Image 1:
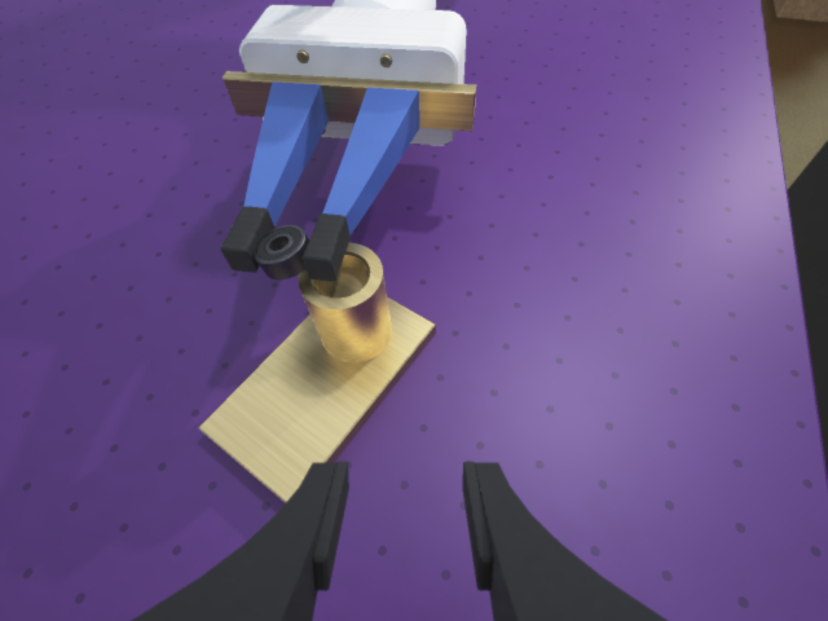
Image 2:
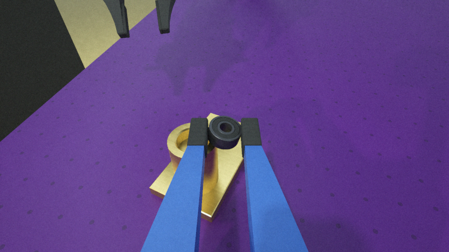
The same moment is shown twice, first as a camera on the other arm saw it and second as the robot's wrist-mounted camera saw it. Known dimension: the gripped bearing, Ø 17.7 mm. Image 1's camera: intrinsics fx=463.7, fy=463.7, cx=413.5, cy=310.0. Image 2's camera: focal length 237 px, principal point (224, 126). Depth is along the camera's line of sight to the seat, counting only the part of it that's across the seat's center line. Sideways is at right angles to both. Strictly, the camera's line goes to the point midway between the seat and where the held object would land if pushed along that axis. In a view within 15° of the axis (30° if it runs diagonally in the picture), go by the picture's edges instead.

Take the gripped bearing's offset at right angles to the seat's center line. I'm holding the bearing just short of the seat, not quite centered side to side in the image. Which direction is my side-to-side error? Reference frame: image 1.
Leftward.

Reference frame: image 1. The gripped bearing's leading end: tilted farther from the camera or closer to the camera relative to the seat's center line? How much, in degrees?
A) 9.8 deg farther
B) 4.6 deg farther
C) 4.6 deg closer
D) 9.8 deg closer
D

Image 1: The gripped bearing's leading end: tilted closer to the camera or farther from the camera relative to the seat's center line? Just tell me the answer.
closer

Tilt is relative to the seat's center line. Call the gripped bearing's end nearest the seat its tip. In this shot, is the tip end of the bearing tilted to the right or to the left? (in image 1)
It's tilted to the right.

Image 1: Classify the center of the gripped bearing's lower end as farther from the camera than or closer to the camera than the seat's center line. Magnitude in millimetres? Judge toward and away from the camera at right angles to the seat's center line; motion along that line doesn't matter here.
10 mm farther

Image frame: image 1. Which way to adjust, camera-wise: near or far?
Near.
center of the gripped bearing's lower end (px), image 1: (289, 260)
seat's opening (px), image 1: (340, 274)
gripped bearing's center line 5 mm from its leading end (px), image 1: (282, 249)
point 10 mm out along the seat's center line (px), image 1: (334, 254)
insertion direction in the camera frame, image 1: [0.04, 0.56, 0.83]
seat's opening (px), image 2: (192, 139)
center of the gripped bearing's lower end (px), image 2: (222, 136)
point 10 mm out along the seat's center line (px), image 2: (190, 126)
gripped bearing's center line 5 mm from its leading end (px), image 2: (224, 130)
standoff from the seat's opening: 3 mm
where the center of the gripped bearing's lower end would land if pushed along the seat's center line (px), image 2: (223, 140)
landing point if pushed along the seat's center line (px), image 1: (292, 266)

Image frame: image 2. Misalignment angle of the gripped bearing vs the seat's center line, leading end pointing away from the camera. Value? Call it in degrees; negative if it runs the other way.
+5.2
